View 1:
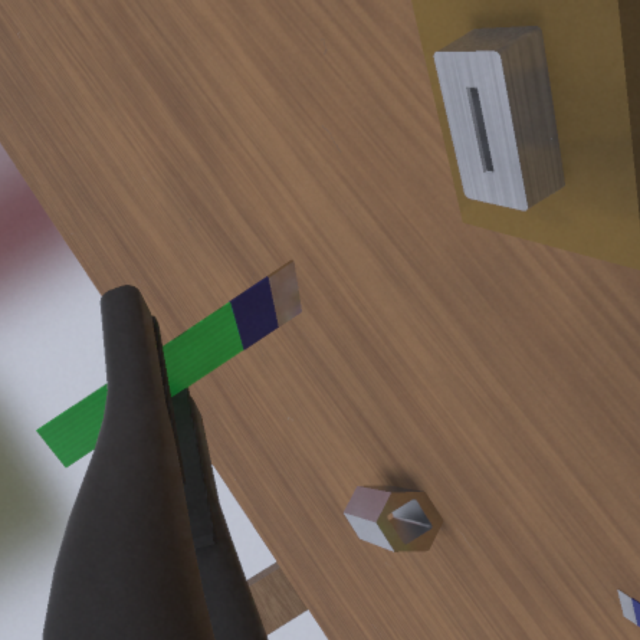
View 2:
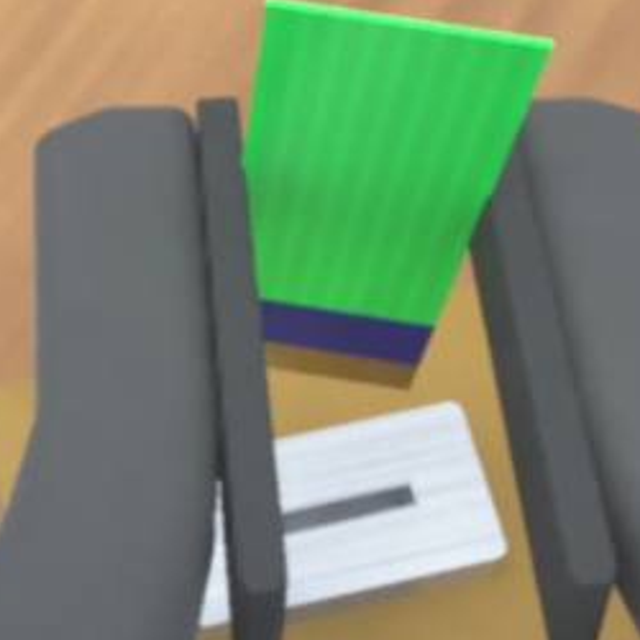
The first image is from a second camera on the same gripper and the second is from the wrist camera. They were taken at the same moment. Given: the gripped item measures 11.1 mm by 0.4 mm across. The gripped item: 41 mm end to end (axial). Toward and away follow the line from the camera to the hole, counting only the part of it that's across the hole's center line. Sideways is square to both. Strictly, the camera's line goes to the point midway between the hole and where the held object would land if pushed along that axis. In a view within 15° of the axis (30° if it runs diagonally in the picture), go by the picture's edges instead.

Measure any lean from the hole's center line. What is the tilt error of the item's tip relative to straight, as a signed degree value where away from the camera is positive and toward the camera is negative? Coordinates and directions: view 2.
+2°
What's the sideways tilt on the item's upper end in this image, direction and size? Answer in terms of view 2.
Left, 2°
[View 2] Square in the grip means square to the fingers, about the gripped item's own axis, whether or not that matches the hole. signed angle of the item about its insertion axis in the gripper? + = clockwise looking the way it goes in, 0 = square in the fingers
+11°
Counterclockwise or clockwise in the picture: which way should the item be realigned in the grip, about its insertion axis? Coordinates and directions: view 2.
counterclockwise
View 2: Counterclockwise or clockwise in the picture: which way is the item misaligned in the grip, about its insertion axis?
clockwise
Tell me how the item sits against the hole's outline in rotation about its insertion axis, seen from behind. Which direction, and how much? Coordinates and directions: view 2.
Clockwise, 23 degrees
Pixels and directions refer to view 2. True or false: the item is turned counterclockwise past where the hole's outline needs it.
False
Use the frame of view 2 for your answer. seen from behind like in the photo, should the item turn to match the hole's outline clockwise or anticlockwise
anticlockwise
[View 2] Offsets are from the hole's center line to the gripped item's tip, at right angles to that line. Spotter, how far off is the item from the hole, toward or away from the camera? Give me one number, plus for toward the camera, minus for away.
+3 mm
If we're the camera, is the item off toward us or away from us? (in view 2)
toward us
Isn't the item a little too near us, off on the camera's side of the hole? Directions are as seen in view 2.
Yes
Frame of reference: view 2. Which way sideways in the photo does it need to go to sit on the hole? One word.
right
